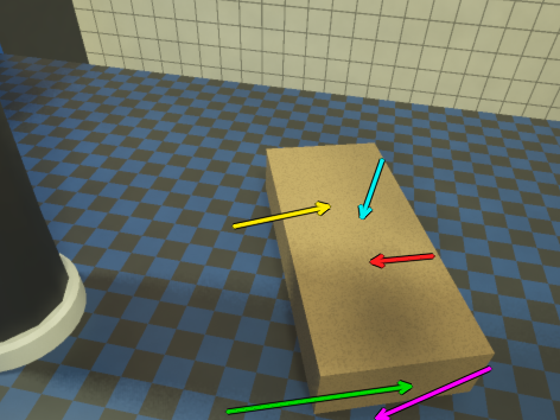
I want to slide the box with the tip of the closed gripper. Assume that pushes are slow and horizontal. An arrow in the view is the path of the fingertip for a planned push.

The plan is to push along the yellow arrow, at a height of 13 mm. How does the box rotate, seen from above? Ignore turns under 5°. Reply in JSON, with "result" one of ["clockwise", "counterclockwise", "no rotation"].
{"result": "clockwise"}

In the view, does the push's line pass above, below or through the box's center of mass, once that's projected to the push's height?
Above it
